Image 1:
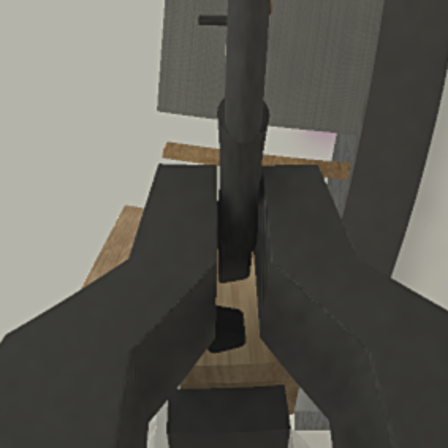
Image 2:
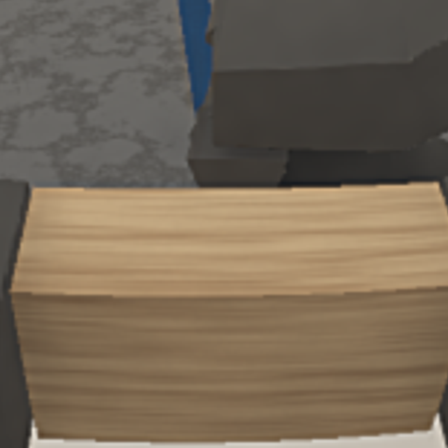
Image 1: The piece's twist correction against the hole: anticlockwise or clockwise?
The twist correction is anticlockwise.
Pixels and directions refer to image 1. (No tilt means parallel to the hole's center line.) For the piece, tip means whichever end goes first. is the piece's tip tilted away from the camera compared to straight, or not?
yes
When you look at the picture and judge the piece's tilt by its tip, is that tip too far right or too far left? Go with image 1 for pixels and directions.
The tip is too far left.
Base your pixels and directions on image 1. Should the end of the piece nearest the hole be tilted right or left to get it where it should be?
right
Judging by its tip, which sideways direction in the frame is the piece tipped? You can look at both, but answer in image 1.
Left
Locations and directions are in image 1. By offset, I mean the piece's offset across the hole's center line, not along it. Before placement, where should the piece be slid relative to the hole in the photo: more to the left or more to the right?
It should be slid more to the left.
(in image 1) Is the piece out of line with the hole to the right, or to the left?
right
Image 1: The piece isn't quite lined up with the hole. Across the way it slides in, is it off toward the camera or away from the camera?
away
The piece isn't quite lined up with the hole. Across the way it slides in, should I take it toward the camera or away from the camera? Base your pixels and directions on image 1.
toward
